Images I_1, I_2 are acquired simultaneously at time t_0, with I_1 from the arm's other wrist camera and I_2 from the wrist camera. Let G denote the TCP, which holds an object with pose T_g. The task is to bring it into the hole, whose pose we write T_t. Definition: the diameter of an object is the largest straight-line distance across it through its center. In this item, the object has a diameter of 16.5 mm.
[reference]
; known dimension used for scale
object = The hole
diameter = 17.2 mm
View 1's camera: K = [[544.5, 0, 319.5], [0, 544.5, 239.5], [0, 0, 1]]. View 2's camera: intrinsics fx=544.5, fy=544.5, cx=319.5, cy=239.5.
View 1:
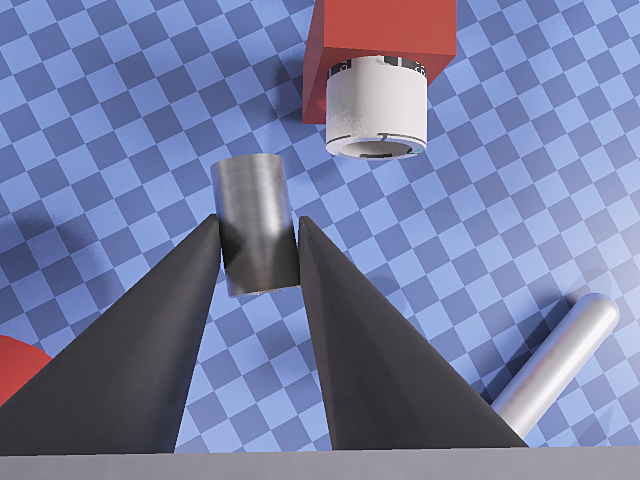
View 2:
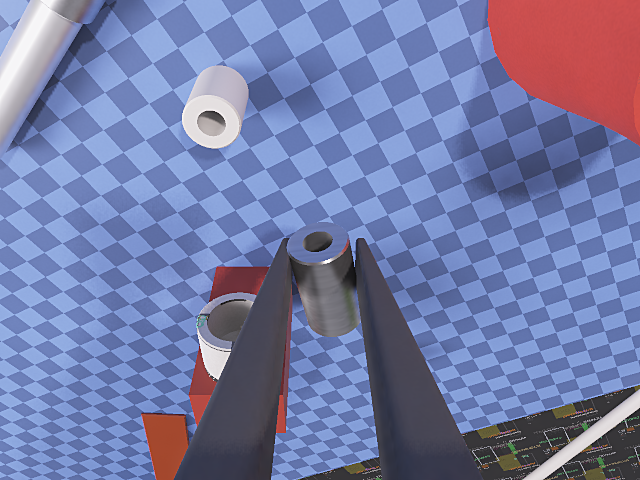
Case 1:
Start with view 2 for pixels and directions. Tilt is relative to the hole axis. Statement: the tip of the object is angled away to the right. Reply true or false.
true
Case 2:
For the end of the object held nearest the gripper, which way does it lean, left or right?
left
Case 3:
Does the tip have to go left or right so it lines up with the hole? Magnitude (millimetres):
left, 29 mm
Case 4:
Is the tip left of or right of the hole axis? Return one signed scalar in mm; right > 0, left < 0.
29
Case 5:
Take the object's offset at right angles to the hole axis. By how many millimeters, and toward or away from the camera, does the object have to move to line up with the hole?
6 mm away from the camera.
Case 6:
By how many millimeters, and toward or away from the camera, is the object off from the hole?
6 mm toward the camera.
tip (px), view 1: [246, 164]
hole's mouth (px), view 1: [375, 150]
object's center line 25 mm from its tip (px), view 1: [263, 274]
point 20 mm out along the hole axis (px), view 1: [374, 234]
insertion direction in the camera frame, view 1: [0.02, -1.00, 0.07]
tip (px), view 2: [334, 314]
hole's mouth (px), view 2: [235, 319]
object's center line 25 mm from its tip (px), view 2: [320, 252]
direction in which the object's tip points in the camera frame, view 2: [0.17, 0.74, 0.65]
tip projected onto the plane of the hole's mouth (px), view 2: [334, 326]
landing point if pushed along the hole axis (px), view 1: [247, 141]
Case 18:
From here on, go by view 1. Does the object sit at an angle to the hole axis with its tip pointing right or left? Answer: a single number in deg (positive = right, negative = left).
-10
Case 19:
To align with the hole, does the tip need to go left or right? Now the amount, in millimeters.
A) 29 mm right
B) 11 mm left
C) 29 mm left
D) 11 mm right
A
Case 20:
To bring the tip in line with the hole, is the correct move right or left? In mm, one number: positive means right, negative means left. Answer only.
29
